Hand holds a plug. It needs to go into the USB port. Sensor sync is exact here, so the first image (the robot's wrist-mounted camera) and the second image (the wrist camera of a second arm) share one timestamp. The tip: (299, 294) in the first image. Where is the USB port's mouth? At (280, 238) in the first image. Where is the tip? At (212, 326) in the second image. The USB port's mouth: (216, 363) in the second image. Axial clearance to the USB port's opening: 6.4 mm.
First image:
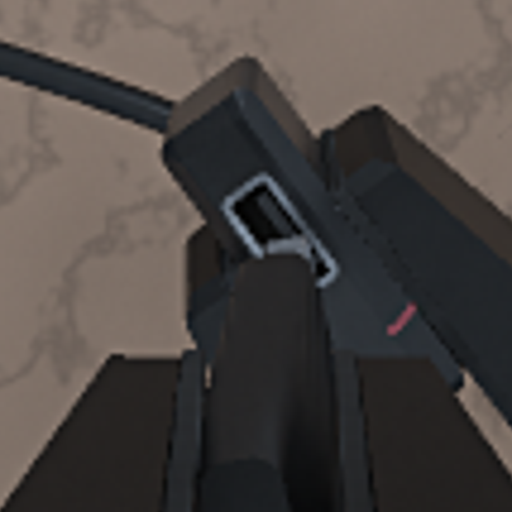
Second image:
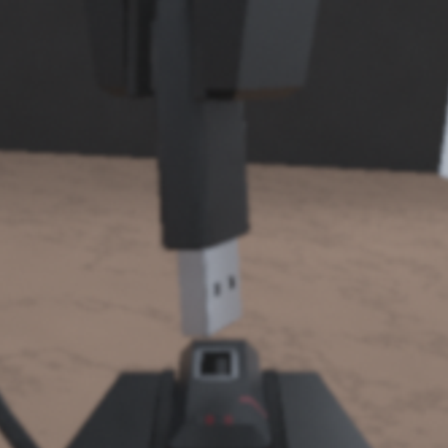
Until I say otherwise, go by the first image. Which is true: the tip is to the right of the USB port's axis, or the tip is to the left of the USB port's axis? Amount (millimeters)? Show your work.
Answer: Tip at (299, 294), USB port at (280, 238)
Gap along the axis ≈ 6.4 mm
Pushed straight in, it lands at (299, 271)
Its miss has a component of 18.7 px to the right
Scale that way ≈ 9.27 px/mm
Offset = 18.7 / 9.27 = 2.0 mm
So: 2.0 mm right

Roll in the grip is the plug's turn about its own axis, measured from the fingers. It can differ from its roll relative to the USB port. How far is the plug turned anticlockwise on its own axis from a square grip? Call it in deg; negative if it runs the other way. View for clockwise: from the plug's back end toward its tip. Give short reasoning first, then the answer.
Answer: Across its tip, its midline runs from (278, 299) to (320, 290)
Square in the fingers, that would run from (278, 294) to (321, 295)
So it's rolled about 13° anticlockwise
So: 13

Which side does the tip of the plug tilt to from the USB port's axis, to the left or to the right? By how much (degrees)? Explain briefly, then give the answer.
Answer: Tip at (299, 294)
30 mm back along its center line: (276, 436)
If it were straight, that would be at (302, 435)
The difference has a component of 25.7 px to the left
At about 11.6 px/mm, that's 25.7 / 11.6 = 2.2 mm
Its back end leans asin(2.2 / 30) = 4° that way, so its tip points to the right
So: 4° right

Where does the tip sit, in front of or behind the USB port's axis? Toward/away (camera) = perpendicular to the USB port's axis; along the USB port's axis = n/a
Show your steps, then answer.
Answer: The first image: tip at (299, 294), USB port at (280, 238)
The second image: tip at (212, 326), USB port at (216, 363)
Let g be the gap along the axis, d the offset away from the first image's camera, and s the offset to the right in the first image
s ≈ 2.0 mm
In the first image it looks 5.5 mm out along the axis: 0.35 g + 0.94 d - 0.01 s = 5.5
In the second image it looks 5.0 mm out along the axis: 0.96 g - 0.23 d - 0.17 s = 5.0
Solving: g = 6.4 mm, d = 3.5 mm
So: Behind

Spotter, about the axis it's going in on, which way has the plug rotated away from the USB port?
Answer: Clockwise

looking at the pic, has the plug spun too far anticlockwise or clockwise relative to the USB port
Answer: clockwise
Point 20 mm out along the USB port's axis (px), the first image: (279, 315)
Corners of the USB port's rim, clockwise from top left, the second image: (201, 351), (231, 351), (232, 377), (199, 377)
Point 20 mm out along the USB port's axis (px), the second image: (216, 225)
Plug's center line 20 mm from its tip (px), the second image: (204, 185)
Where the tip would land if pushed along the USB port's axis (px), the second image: (212, 372)
